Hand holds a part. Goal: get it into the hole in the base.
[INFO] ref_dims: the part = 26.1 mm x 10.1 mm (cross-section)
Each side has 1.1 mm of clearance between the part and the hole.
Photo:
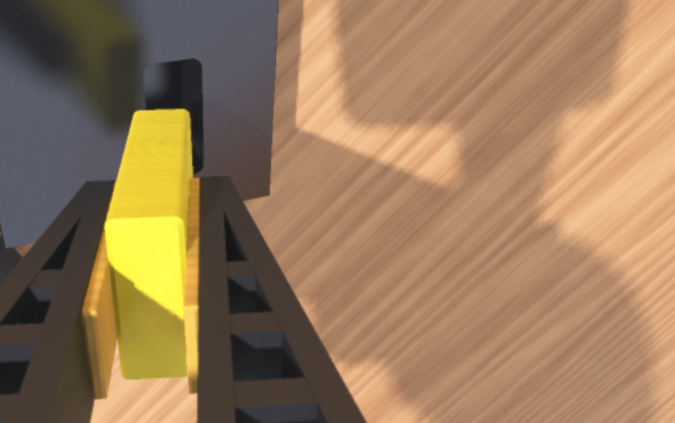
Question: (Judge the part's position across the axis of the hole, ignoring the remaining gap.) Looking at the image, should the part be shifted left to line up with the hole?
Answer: No

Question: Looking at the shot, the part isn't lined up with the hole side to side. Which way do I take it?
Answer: Right

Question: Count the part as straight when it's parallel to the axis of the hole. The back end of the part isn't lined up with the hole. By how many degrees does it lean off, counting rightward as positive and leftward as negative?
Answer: -12°

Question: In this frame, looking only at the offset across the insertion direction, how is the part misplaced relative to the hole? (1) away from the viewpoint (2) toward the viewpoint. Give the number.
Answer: 2

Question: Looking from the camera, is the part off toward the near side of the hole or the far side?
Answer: Near side

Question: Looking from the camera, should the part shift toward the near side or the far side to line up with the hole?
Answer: Far side

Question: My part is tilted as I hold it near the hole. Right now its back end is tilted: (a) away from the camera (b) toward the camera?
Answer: b

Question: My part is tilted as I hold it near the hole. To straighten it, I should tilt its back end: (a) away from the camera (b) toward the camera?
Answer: a
